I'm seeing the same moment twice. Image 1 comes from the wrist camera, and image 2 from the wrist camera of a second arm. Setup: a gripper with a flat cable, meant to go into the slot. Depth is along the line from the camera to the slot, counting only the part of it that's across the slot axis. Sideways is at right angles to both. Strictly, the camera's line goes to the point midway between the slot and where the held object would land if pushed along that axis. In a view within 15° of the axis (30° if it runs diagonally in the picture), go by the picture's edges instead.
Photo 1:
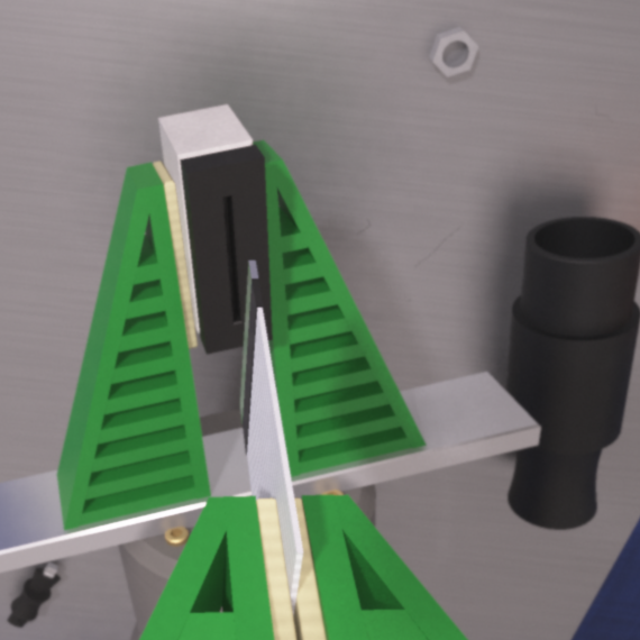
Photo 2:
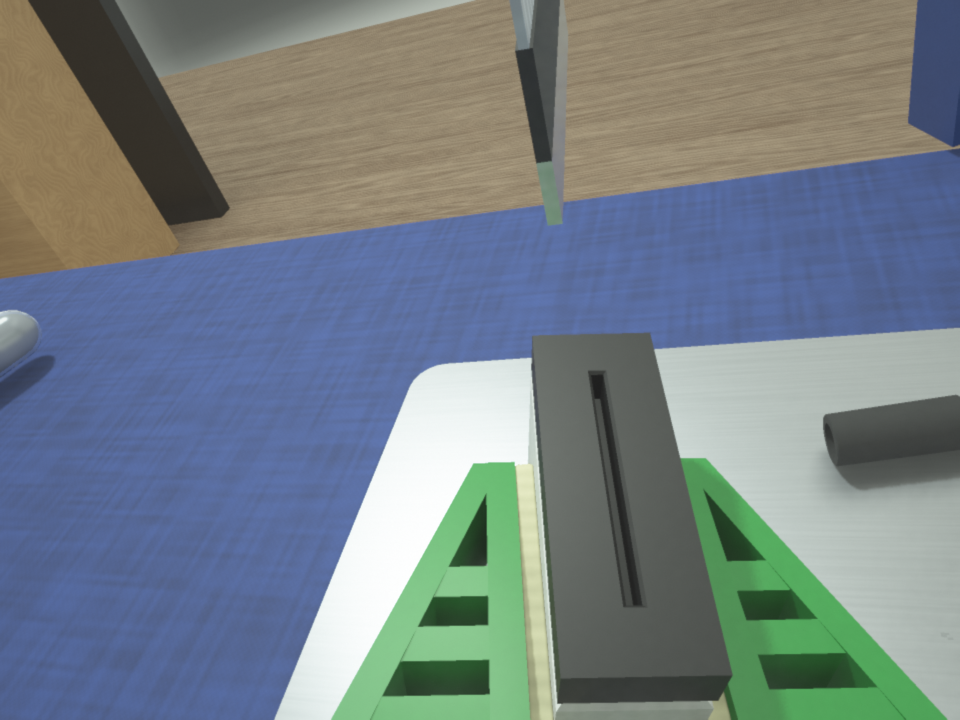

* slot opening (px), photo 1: (233, 263)
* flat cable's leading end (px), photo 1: (247, 337)
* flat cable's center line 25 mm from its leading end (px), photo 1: (266, 475)
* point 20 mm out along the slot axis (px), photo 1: (268, 332)
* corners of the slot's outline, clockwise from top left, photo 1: (224, 198), (232, 197), (241, 321), (234, 323)
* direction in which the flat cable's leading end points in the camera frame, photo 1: [-0.01, -0.65, 0.76]
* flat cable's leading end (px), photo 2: (559, 114)
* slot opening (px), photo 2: (613, 473)
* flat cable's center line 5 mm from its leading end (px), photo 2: (548, 40)
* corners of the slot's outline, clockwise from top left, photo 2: (591, 372), (603, 372), (642, 603), (626, 603)
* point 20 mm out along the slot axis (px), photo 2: (644, 302)
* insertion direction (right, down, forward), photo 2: [0.02, 0.69, 0.72]
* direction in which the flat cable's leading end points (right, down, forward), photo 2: [0.22, 0.67, 0.71]
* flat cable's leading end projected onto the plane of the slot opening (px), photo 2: (543, 408)
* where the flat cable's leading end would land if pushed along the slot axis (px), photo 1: (195, 230)
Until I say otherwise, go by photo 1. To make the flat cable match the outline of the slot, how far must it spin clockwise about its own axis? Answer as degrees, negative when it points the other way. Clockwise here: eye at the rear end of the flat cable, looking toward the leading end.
-6
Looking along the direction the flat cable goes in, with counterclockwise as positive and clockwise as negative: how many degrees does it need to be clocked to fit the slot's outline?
6°
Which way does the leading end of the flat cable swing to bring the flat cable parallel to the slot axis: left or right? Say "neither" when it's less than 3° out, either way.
left
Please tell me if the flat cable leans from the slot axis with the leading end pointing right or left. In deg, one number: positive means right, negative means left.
11
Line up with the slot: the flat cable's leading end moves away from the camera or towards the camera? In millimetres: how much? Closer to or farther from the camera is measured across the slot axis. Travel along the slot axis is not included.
away, 9.0 mm
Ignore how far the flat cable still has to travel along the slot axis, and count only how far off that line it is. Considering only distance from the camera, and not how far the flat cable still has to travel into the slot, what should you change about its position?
Move it farther from the camera
